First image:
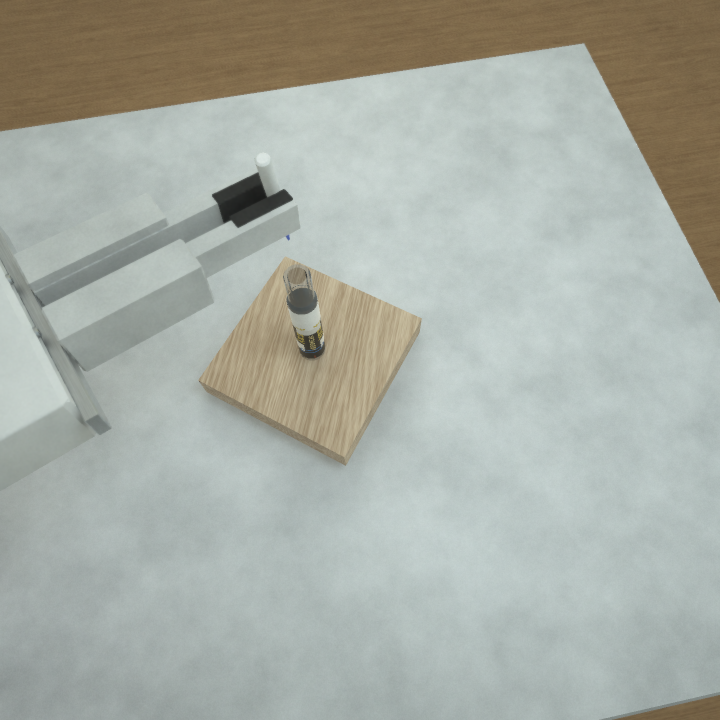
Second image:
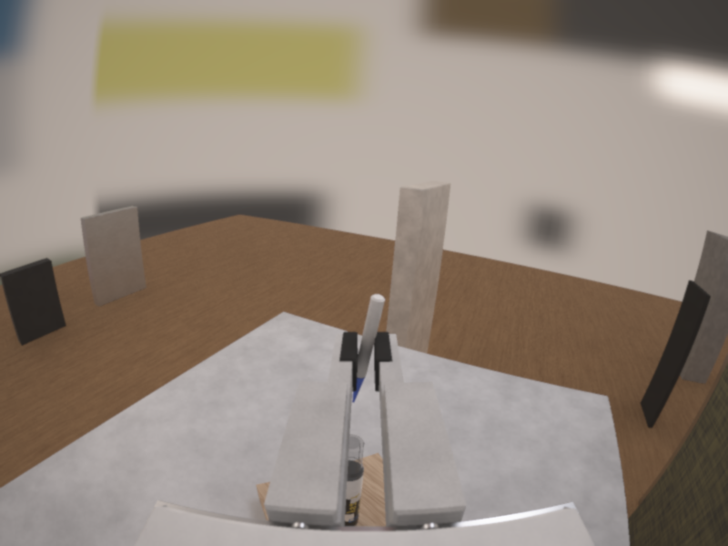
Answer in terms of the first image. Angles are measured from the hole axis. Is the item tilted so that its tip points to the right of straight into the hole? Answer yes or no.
yes
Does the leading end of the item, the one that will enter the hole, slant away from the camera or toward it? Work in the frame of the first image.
away
